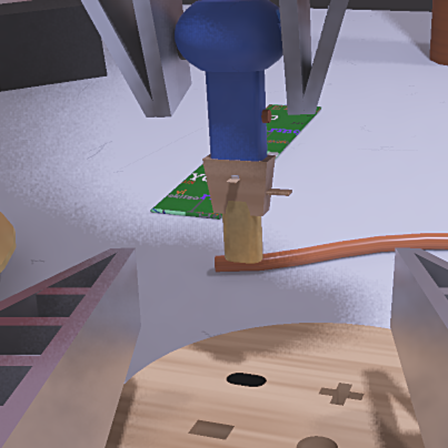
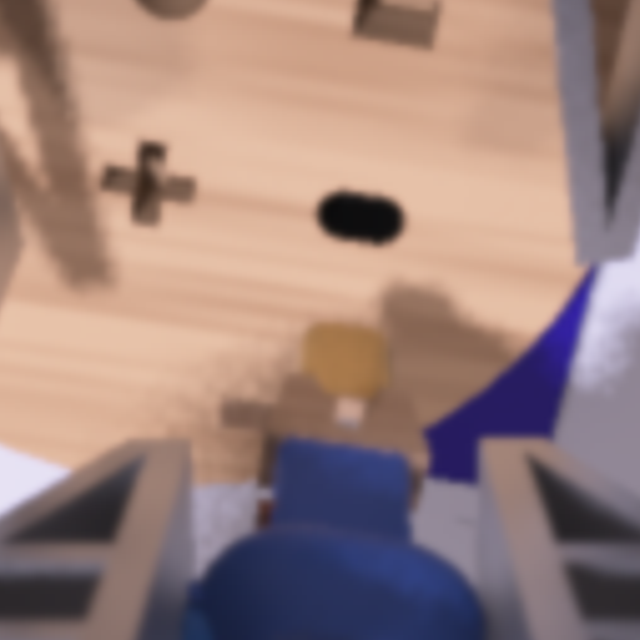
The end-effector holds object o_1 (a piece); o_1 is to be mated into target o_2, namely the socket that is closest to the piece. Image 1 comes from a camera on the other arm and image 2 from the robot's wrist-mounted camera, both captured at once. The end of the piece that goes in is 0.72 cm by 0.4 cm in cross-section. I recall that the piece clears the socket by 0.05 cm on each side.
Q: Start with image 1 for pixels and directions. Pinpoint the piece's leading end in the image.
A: [243, 258]

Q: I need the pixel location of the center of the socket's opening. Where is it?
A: [246, 379]

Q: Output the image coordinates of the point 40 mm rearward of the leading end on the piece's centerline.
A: [232, 25]

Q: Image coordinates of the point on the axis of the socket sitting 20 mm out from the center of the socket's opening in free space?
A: [244, 286]

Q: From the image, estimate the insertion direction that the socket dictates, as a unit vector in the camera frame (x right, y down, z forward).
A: [0.01, 0.92, 0.39]

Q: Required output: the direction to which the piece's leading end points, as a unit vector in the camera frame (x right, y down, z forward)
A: [0.03, 0.91, 0.42]

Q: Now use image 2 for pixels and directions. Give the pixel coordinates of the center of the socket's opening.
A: [360, 218]

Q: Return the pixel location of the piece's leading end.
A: [346, 346]

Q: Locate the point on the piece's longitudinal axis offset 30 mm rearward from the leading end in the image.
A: [339, 561]

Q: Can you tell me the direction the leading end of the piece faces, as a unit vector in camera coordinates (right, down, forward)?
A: [0.02, -0.57, 0.82]

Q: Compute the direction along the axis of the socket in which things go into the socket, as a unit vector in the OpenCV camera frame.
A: [0.04, -0.59, 0.80]

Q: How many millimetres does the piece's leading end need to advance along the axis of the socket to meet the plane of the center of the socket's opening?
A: 26.1 mm

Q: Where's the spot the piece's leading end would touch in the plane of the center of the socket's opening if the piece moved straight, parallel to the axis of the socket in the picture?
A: [356, 199]

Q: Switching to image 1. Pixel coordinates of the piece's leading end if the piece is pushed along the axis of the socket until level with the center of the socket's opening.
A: [246, 384]

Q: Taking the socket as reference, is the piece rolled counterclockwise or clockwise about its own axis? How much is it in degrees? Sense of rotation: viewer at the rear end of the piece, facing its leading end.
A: clockwise, 1°

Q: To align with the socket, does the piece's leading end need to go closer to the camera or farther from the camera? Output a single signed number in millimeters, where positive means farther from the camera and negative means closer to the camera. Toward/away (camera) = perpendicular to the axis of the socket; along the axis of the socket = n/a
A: 1.9

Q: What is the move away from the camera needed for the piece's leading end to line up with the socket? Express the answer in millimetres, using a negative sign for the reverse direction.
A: 1.9

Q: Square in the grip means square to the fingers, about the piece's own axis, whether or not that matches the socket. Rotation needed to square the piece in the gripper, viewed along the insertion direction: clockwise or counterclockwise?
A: Counterclockwise

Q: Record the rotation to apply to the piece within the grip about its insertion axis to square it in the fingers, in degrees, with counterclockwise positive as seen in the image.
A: +9°

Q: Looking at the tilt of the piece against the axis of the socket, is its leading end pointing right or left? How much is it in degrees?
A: right, 1°

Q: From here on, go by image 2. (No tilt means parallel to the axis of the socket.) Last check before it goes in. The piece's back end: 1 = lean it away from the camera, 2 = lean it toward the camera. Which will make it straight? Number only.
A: 1

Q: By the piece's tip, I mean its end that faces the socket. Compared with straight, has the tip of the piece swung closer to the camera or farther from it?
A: farther
